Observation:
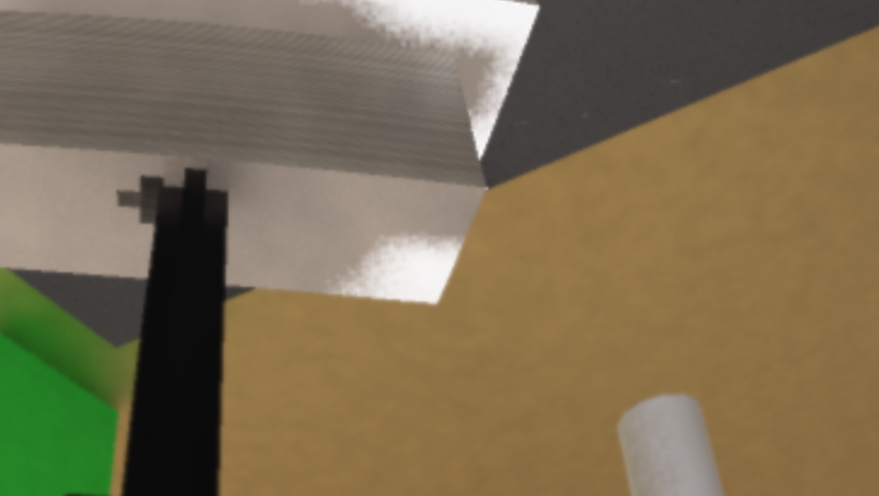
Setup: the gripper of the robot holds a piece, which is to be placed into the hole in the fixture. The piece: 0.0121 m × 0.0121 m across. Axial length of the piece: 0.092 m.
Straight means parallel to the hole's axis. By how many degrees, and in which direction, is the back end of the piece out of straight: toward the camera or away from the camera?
9°, toward the camera

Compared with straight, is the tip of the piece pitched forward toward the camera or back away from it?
The tip is pitched back away from the camera.

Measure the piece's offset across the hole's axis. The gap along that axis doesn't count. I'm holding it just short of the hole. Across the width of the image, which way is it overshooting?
To the right.

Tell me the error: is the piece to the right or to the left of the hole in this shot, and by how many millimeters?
To the right, 7.5 millimeters

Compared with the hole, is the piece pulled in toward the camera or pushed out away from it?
Pulled in

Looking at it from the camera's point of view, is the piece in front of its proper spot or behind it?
front

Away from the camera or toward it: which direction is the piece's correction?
Away from the camera.
